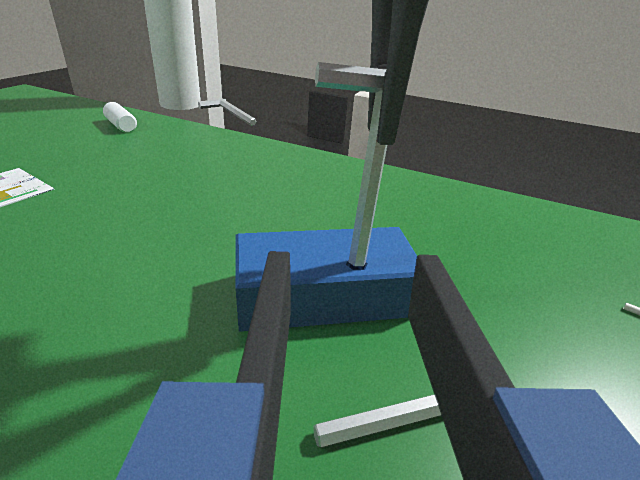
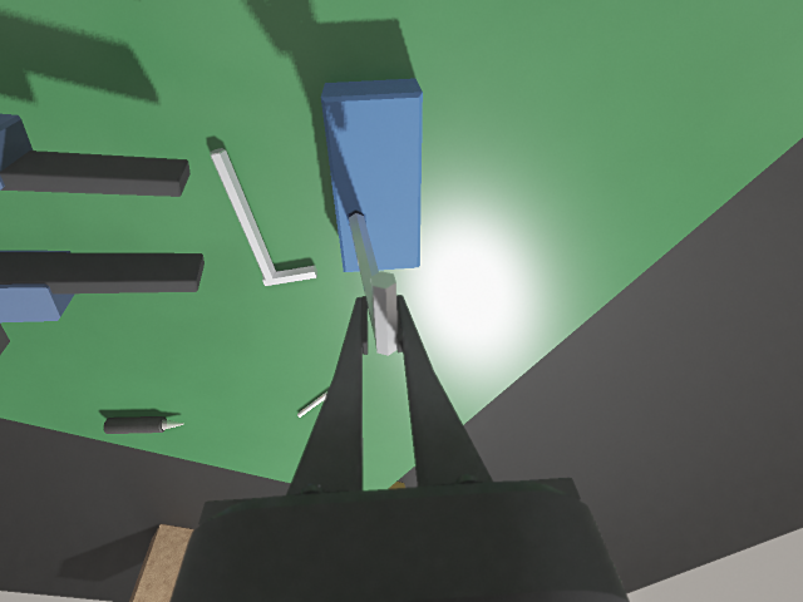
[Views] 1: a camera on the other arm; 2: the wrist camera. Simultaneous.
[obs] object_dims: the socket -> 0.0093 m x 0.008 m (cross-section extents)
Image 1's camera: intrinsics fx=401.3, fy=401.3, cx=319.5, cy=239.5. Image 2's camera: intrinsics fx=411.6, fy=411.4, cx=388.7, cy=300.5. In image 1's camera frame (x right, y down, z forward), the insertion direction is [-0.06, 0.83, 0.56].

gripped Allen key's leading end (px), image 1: (356, 262)
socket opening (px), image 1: (356, 264)
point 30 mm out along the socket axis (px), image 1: (364, 211)
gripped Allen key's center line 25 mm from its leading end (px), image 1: (365, 216)
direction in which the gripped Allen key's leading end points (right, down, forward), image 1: [-0.11, 0.90, 0.43]
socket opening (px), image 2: (356, 219)
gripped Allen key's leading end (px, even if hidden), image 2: (356, 220)
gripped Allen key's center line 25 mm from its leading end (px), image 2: (363, 248)
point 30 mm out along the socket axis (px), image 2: (356, 250)
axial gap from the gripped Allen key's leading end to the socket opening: 0.7 mm
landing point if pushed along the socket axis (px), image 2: (356, 219)
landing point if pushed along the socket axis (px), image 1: (356, 264)

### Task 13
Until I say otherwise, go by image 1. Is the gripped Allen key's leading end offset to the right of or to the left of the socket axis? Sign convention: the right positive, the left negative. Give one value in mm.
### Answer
0.0

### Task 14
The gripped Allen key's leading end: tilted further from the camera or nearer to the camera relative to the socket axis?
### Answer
nearer

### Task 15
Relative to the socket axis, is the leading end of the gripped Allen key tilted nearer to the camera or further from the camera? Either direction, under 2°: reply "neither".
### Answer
nearer

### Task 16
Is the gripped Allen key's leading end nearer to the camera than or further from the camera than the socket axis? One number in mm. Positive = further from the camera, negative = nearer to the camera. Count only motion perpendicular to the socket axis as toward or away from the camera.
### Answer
0.0

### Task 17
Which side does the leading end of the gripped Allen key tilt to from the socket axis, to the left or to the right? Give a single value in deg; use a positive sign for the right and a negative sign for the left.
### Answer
-2

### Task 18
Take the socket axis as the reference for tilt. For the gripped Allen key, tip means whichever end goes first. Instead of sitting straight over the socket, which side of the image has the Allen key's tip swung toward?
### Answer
Left
